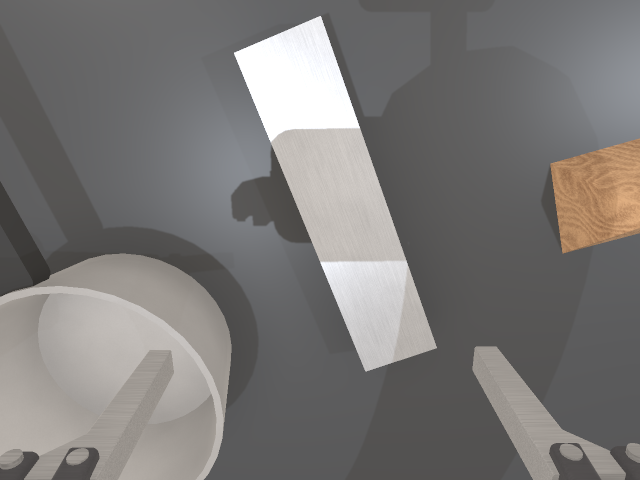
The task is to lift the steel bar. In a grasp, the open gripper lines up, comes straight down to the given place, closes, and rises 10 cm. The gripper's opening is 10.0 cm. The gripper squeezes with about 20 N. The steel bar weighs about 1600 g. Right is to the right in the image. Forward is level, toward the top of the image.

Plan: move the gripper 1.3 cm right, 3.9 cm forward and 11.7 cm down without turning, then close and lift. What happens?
It swings in the fingers, since they grip too far from its center of mass.

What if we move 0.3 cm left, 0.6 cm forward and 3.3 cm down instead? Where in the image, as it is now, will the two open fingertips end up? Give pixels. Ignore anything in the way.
(189, 303) and (441, 300)

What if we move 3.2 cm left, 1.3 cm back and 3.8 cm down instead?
(127, 337) and (364, 334)

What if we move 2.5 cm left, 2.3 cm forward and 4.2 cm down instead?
(138, 254) and (385, 251)
